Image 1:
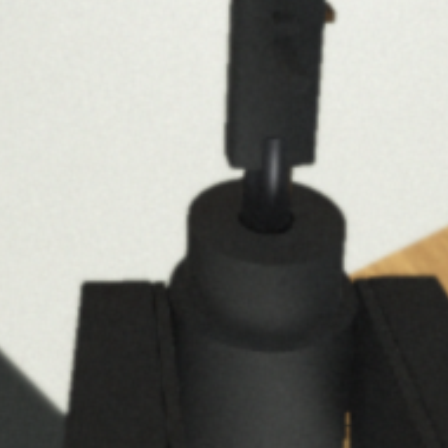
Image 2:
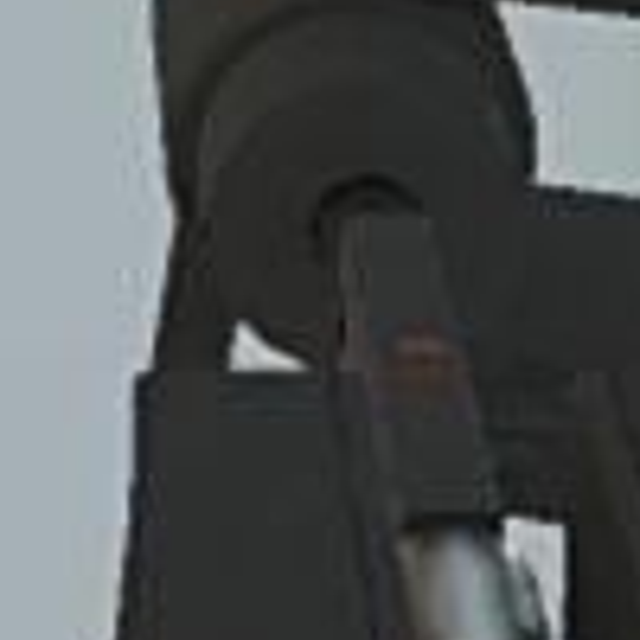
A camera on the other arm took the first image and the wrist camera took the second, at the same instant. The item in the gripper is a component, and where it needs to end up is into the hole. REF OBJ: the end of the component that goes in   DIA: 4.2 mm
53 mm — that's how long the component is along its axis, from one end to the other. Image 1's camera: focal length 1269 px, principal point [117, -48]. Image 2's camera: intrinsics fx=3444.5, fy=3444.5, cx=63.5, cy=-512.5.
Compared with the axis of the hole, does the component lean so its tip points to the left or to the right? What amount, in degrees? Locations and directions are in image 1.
Right, 0.1 deg
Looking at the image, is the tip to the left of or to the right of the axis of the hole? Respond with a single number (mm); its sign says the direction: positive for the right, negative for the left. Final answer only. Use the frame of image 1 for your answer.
-0.1
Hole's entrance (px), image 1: [266, 218]
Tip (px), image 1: [265, 217]
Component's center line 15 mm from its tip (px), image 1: [274, 62]
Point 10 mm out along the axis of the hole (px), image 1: [272, 116]
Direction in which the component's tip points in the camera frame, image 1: [0.00, 0.93, 0.36]
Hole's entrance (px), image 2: [367, 228]
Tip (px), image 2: [369, 231]
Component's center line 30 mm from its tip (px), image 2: [455, 624]
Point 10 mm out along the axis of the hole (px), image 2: [392, 340]
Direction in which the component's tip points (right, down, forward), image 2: [-0.01, -0.24, 0.97]
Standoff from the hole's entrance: 0.2 mm
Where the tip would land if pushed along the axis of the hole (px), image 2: [369, 230]
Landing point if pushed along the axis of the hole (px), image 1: [265, 218]
